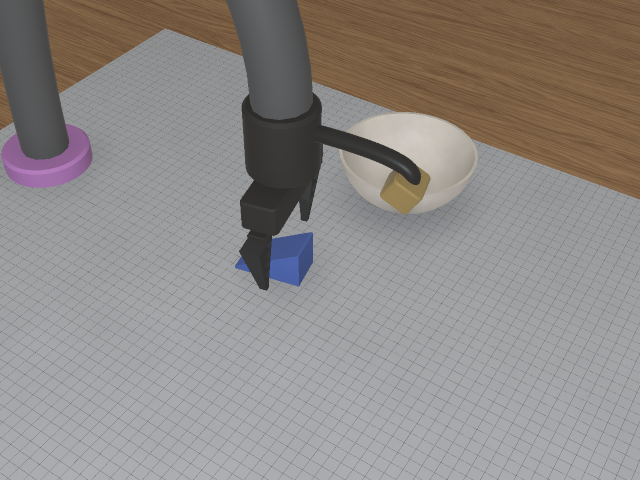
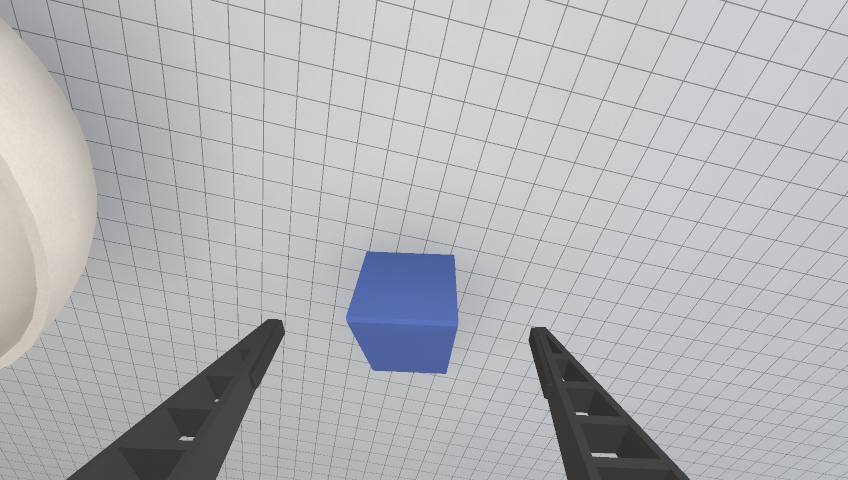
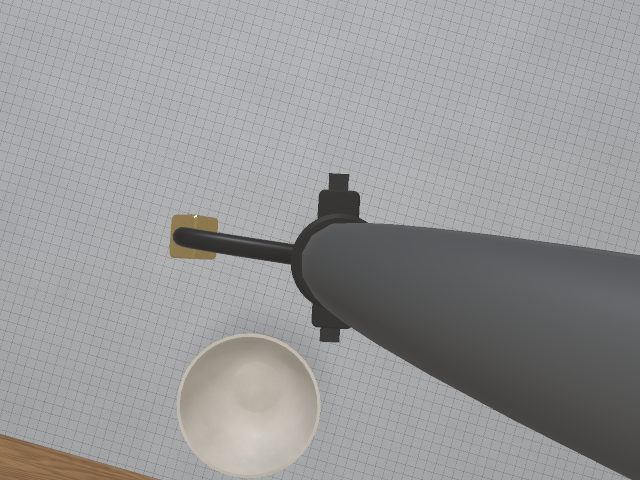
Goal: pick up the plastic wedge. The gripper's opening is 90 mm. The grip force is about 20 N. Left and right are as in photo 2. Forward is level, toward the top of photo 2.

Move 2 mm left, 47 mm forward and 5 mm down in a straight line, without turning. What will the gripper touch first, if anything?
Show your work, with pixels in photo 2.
Path of the gripper's tip: [405, 329] to [397, 206]
Height above the table: 21 mm to 15 mm
Nothing is in the way.
Answer: Nothing
